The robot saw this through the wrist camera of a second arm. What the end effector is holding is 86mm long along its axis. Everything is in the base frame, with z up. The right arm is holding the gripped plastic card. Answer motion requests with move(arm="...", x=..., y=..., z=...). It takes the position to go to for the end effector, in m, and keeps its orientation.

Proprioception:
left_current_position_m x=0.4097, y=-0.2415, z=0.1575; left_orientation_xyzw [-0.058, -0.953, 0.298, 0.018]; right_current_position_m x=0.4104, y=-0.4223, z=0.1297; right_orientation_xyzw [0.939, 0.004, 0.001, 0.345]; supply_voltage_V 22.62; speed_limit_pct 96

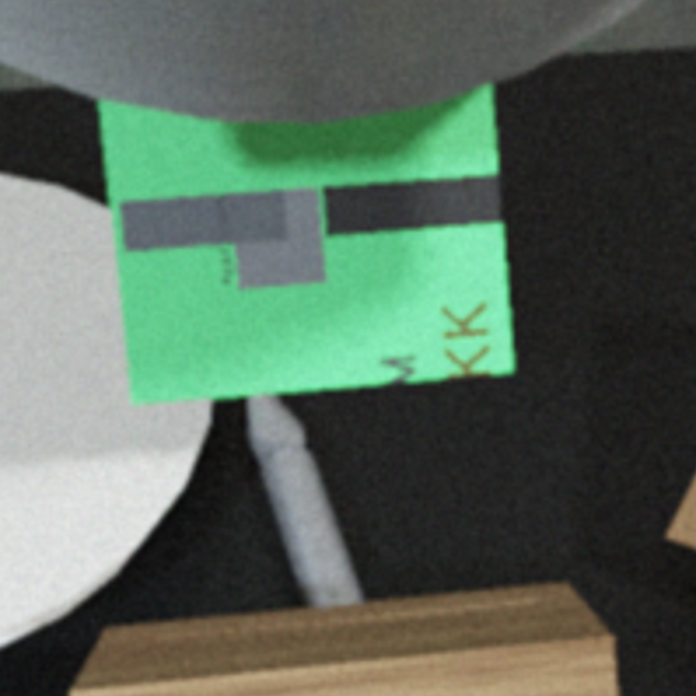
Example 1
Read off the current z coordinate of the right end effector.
0.1297
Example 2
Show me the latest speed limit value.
96%
